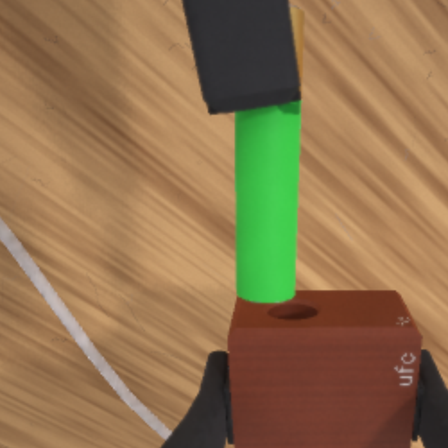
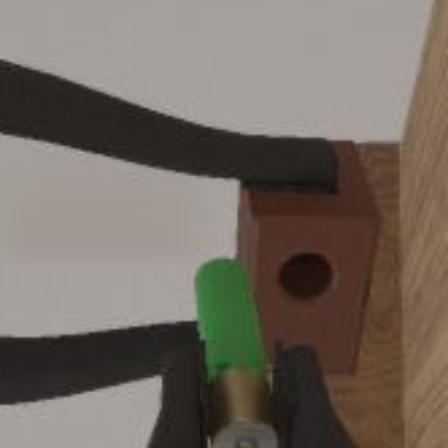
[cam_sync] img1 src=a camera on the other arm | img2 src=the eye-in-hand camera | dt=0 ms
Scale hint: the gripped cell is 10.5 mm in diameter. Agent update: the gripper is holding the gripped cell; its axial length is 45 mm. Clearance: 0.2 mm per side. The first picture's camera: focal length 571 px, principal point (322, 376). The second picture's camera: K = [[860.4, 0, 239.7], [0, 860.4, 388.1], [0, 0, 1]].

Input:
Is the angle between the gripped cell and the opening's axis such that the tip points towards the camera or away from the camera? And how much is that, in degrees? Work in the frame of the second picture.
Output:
3° towards

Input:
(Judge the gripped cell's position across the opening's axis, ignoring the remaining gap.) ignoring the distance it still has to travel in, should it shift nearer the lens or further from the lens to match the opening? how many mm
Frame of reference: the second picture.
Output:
further from the lens, 8 mm

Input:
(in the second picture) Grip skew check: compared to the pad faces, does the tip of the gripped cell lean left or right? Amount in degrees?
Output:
3° left
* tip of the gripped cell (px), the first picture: (265, 295)
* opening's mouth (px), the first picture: (292, 308)
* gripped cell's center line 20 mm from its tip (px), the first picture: (267, 178)
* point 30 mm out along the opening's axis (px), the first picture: (291, 160)
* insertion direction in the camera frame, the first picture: [-0.02, 0.89, 0.46]
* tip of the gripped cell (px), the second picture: (221, 280)
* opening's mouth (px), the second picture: (307, 278)
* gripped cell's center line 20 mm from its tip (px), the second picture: (231, 346)
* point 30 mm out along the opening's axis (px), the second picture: (324, 369)
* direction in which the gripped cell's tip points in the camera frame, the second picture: [-0.10, -0.66, 0.75]
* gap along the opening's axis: 9 mm
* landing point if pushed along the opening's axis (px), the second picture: (220, 255)
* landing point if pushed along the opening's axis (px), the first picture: (267, 342)

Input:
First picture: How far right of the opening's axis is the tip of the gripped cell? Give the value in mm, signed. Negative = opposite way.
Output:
-5

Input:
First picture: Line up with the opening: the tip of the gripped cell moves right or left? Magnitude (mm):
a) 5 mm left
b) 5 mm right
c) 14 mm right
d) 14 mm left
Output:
b
